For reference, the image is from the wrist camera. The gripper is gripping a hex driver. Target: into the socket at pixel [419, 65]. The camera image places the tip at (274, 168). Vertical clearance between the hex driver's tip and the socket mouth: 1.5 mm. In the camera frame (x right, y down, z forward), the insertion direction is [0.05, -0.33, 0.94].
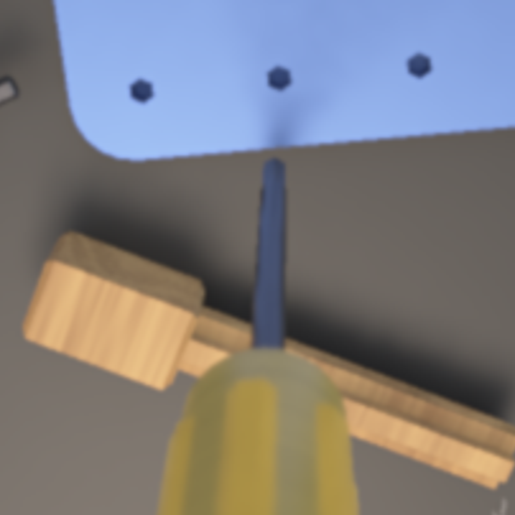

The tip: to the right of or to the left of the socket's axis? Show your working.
Tip at (274, 168), socket at (419, 65)
Gap along the axis ≈ 1.5 mm
Pushed straight in, it lands at (274, 165)
Its miss has a component of 142.1 px to the left
Scale that way ≈ 7.81 px/mm
Offset = 142.1 / 7.81 = 18.2 mm
=> left
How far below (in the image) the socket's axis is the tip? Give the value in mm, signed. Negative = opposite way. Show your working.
Tip at (274, 168), socket at (419, 65)
Gap along the axis ≈ 1.5 mm
Pushed straight in, it lands at (274, 165)
Its miss has a component of 101.5 px toward the bottom of the picture
Scale that way ≈ 7.58 px/mm
Offset = 101.5 / 7.58 = 13.4 mm
=> 13.4
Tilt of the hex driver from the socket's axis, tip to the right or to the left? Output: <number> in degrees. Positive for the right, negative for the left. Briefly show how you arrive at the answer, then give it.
Tip at (274, 168)
50 mm back along its center line: (268, 324)
If it were straight, that would be at (254, 317)
The difference has a component of 13.7 px to the right
At about 10.46 px/mm, that's 13.7 / 10.46 = 1.3 mm
Its tail end leans asin(1.3 / 50) = 1° that way, so its tip points to the left
=> -1
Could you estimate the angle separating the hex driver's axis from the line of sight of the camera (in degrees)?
17
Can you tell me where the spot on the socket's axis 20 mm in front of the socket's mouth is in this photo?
(429, 103)
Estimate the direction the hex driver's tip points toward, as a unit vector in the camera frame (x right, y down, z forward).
[0.03, -0.34, 0.94]
